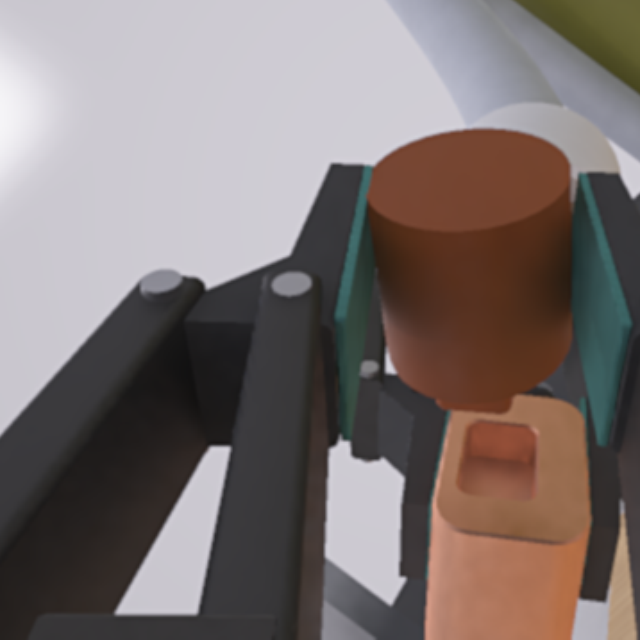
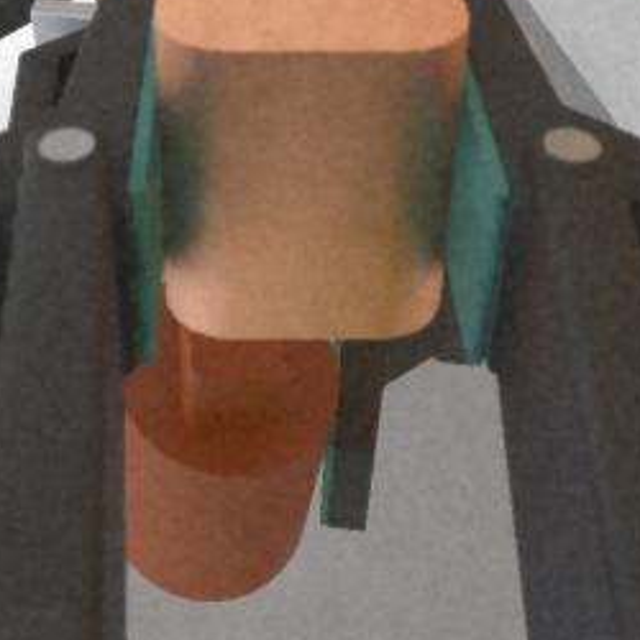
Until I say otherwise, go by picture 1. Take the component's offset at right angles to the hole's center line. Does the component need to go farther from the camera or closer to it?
Farther from the camera, by 8 mm.
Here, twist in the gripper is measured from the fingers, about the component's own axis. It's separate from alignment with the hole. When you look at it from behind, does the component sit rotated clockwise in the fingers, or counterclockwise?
clockwise
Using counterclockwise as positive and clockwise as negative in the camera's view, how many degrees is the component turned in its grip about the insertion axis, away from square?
-12°
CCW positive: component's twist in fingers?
-12°
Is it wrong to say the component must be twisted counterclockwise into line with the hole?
No
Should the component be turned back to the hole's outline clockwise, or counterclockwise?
counterclockwise
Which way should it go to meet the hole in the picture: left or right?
Right
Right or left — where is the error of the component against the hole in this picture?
Left
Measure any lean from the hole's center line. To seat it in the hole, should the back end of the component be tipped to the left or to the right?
right
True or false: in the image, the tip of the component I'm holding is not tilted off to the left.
True
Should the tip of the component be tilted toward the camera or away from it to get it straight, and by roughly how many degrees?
Toward the camera, 7°
